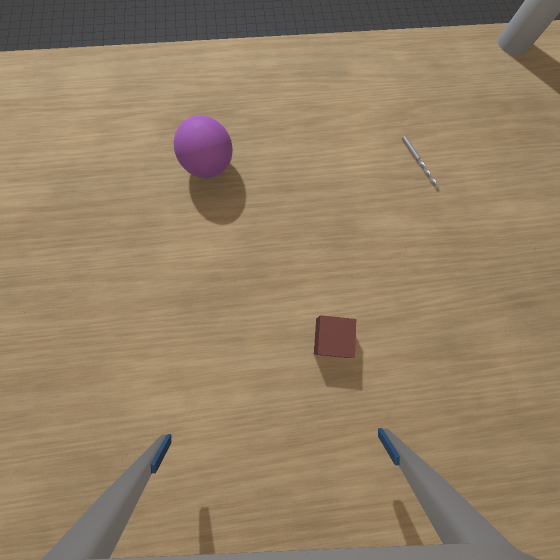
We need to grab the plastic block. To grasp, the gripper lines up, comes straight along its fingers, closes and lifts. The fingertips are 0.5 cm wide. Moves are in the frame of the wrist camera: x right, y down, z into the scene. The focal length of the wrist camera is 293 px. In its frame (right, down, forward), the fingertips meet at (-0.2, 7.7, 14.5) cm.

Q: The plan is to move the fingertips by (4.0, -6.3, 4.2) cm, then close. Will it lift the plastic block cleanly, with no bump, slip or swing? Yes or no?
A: No

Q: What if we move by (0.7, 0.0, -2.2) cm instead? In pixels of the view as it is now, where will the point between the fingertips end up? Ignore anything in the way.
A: (292, 462)
